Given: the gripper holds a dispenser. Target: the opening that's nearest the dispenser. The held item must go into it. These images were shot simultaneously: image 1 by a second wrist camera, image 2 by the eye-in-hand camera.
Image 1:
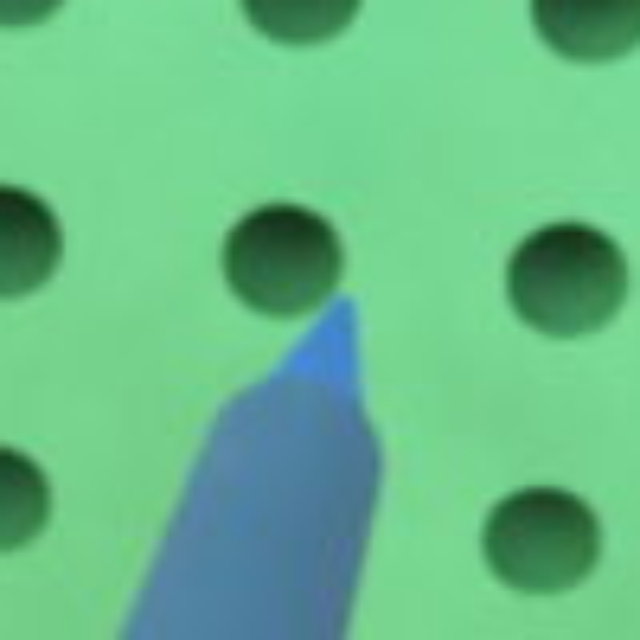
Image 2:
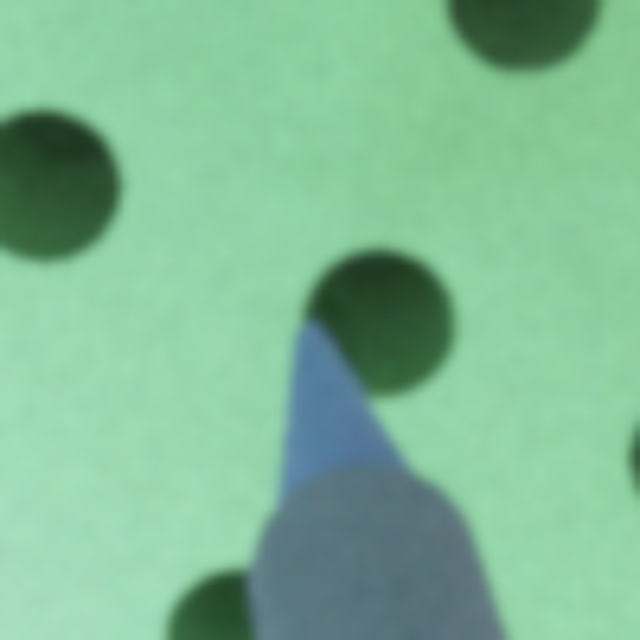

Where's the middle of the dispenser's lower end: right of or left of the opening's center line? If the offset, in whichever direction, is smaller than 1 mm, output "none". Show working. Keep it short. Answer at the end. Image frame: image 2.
Leading end at (309, 337), opening at (379, 324)
Gap along the axis ≈ 9.9 mm
Pushed straight in, it lands at (307, 298)
Its miss has a component of 71.4 px left
Scale that way ≈ 16.89 px/mm
Offset = 71.4 / 16.89 = 4.2 mm
Answer: Left

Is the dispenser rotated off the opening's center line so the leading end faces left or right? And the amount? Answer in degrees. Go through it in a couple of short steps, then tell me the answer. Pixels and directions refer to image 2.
Leading end at (309, 337)
30 mm back along its center line: (357, 539)
If it were straight, that would be at (313, 485)
The difference has a component of 43.5 px right
At about 21.05 px/mm, that's 43.5 / 21.05 = 2.1 mm
Its rear end leans asin(2.1 / 30) = 4° that way, so its leading end points left
Answer: Left, 4°

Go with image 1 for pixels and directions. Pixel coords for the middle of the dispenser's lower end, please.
(343, 306)

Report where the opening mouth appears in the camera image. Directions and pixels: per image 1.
(282, 261)

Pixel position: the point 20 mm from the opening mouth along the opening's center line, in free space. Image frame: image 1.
(278, 354)

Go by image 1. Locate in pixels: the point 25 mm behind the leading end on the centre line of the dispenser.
(308, 415)

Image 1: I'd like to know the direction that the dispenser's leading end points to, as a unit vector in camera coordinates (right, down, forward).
[0.19, -0.21, 0.96]

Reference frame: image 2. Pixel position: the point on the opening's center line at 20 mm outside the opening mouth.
(389, 410)

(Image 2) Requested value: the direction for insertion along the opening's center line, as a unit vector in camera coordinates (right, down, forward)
[-0.07, -0.23, 0.97]

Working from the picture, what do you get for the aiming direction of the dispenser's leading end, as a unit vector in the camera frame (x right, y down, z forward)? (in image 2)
[-0.14, -0.32, 0.94]

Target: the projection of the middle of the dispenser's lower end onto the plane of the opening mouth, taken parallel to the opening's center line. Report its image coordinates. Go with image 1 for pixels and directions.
(342, 262)
